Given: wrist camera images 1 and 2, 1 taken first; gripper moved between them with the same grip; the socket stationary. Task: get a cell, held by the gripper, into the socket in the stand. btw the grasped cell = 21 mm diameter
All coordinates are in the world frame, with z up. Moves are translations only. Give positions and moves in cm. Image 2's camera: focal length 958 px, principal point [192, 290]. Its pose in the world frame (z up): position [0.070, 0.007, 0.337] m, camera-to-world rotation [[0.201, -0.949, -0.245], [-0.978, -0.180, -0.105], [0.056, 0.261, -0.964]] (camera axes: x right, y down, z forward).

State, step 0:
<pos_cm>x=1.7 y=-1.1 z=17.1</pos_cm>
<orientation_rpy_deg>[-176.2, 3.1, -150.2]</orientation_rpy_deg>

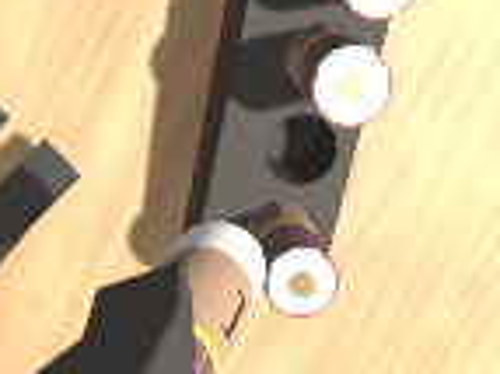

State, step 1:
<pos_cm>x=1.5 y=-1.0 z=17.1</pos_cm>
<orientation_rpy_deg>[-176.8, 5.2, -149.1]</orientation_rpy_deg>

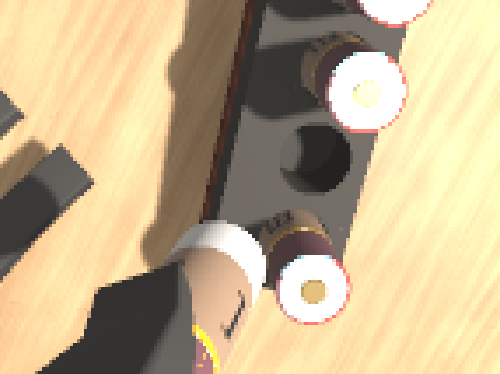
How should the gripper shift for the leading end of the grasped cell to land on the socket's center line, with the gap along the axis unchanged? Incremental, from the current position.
x=1.0 y=-3.3 z=0.1

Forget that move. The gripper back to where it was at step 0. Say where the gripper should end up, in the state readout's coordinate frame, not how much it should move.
x=1.7 y=-1.1 z=17.1

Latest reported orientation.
[-176.8, 5.2, -149.1]

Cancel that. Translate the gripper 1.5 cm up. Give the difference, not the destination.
x=0.0 y=0.0 z=1.5
